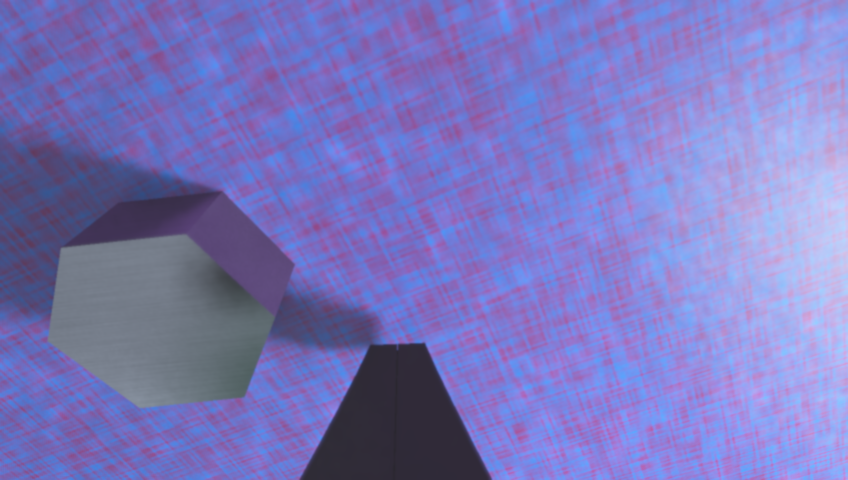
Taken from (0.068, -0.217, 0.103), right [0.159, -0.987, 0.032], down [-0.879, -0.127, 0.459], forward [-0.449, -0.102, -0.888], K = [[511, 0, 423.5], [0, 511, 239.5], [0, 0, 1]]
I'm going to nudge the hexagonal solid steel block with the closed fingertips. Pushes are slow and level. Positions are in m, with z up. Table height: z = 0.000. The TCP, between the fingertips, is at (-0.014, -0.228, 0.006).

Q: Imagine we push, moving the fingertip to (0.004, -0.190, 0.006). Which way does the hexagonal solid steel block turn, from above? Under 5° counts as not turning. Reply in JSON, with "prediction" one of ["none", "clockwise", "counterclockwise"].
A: {"prediction": "counterclockwise"}

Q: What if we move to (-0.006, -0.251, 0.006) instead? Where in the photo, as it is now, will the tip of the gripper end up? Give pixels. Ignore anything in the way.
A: (499, 345)

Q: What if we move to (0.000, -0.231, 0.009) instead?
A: (420, 323)
